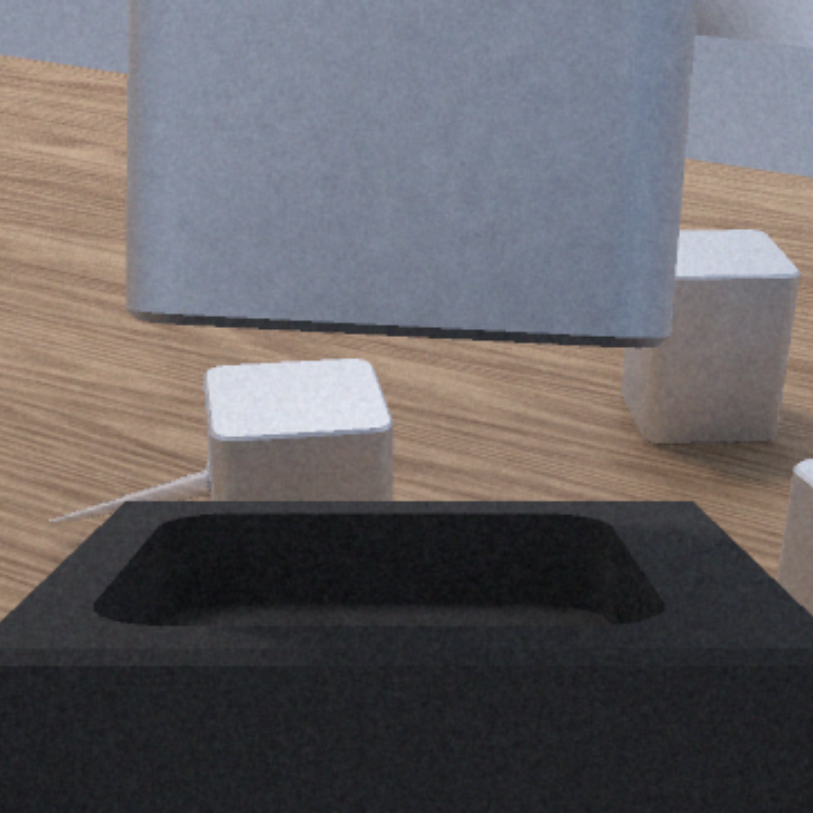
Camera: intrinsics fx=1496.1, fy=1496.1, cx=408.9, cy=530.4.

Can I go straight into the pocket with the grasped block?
Not yet. Swing the grasped block's rear end 3° left, pivoting on its leading end. Twist it 3° counterclockwise, as seen from its rear end. Move the grasped block 2.5 mm left. Then slide it straight in.
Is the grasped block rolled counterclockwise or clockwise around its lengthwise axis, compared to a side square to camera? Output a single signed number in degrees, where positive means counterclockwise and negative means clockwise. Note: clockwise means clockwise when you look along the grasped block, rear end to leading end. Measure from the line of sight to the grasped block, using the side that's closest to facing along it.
-3
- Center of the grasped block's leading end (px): (406, 319)
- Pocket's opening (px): (382, 560)
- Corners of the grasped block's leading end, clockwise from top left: (123, 322), (218, 297), (618, 318), (665, 350)
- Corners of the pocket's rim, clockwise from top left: (169, 513), (603, 513), (680, 626), (74, 626)
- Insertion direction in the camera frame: [0.00, 0.98, 0.20]
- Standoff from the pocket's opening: 24.4 mm
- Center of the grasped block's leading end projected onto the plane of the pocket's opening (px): (406, 560)
